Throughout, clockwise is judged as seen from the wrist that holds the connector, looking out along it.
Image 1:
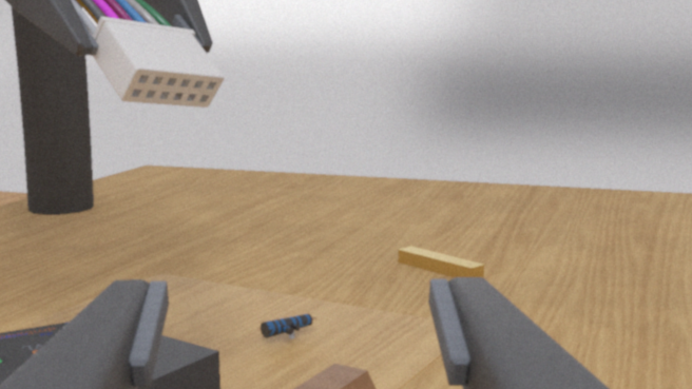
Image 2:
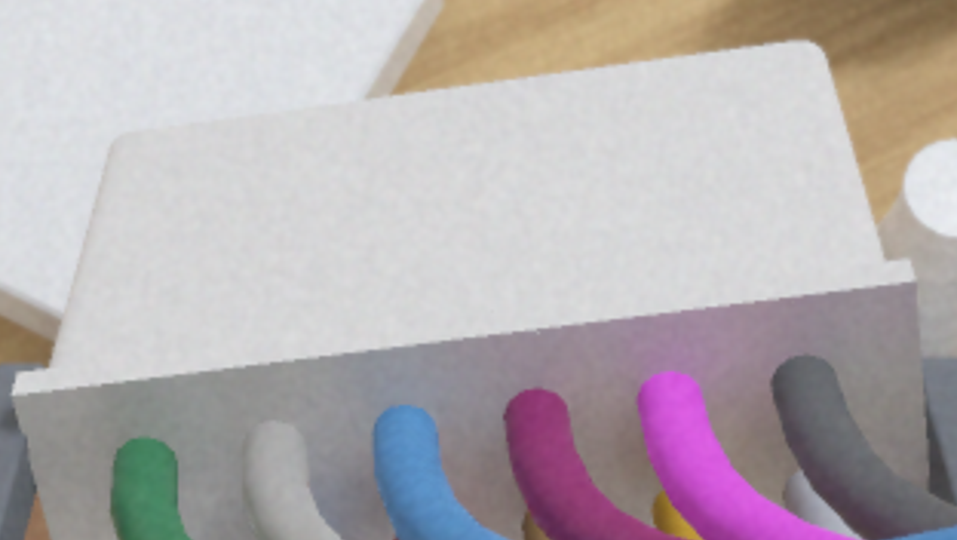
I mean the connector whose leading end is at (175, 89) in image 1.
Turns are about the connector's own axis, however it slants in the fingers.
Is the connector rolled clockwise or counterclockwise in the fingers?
Counterclockwise
